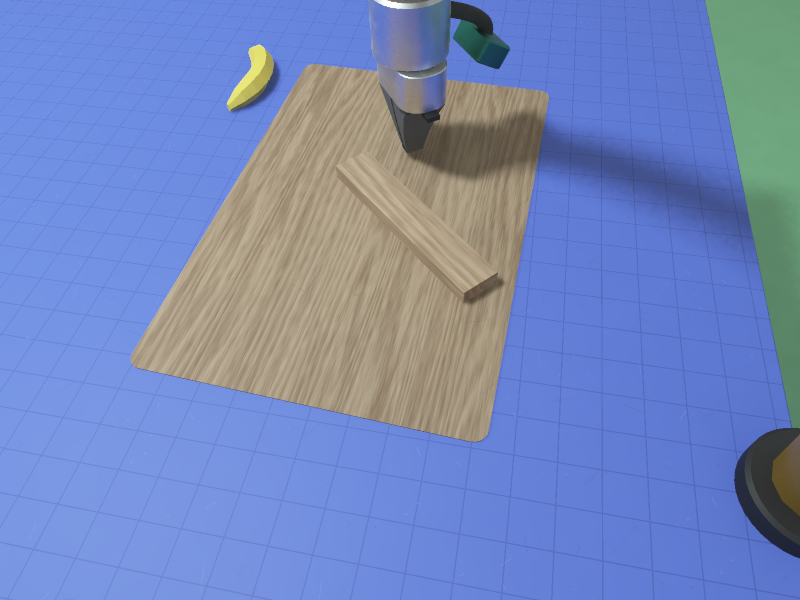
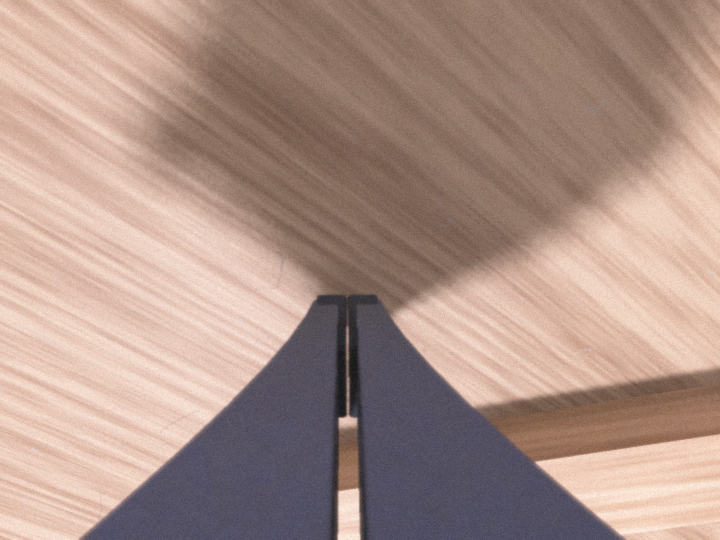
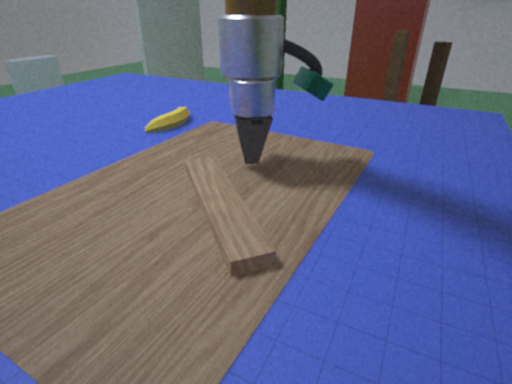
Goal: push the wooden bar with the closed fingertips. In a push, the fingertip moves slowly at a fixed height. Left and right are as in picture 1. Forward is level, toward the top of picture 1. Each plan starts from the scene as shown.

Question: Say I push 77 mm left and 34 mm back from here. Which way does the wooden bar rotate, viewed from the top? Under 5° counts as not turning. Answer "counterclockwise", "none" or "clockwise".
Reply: counterclockwise

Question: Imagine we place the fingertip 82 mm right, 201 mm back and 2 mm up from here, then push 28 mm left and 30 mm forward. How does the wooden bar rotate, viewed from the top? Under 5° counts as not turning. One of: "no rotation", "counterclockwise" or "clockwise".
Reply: no rotation

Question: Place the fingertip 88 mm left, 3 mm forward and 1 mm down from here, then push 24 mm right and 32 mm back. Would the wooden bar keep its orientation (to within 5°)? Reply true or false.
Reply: true

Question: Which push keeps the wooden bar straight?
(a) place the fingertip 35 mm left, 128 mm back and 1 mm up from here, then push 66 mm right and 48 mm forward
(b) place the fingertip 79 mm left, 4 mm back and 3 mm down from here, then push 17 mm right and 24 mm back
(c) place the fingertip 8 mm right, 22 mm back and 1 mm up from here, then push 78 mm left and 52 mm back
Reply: (b)

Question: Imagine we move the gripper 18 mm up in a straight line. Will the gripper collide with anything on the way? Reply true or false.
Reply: false

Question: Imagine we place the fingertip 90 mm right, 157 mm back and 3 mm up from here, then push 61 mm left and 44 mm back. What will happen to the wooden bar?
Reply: It slides, and turns clockwise by about 25° (seen from above).

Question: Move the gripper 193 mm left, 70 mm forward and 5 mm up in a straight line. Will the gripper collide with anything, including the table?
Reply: No

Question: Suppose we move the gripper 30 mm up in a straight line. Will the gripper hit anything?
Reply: No

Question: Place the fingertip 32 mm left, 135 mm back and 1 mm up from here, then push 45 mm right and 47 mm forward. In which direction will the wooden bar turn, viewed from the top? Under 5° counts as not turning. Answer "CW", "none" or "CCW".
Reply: CW

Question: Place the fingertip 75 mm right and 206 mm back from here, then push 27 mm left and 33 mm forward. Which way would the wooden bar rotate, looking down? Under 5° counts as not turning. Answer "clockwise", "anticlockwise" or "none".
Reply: none

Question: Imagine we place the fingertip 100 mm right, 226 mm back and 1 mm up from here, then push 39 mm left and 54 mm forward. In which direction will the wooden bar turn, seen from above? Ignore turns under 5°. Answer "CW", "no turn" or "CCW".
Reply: no turn
